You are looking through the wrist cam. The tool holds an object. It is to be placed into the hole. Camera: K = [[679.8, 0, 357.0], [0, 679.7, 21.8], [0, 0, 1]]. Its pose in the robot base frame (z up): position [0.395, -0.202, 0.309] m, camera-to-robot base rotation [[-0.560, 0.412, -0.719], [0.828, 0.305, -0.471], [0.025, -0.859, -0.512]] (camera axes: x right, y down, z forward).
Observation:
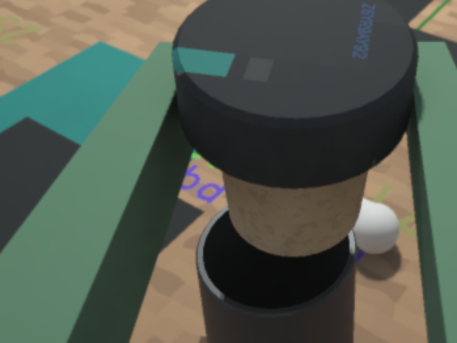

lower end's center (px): (295, 199)
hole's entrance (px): (277, 245)
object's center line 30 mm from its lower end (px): (296, 79)
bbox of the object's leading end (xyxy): [228, 151, 361, 256]
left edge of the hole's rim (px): (202, 250)
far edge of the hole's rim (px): (275, 192)
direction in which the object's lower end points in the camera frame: [-0.06, 0.81, 0.58]
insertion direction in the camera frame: [-0.02, 0.86, 0.51]

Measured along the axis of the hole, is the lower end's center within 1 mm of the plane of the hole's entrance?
no
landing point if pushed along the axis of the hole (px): (296, 234)
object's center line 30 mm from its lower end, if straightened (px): (291, 70)
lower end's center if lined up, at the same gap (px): (275, 209)

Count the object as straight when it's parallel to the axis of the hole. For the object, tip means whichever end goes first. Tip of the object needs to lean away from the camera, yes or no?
No

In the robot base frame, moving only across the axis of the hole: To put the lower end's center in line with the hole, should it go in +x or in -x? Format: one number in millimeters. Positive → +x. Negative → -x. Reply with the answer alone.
4.2

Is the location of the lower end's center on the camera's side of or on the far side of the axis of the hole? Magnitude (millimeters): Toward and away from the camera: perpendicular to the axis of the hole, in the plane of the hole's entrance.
far side, 2.3 mm

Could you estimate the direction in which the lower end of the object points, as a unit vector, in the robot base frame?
[-0.05, -0.08, -1.00]

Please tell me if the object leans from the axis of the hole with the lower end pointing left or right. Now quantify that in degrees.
left, 1°

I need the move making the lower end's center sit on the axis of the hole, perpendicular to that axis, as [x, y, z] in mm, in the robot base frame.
[4.2, -1.4, 0.0]
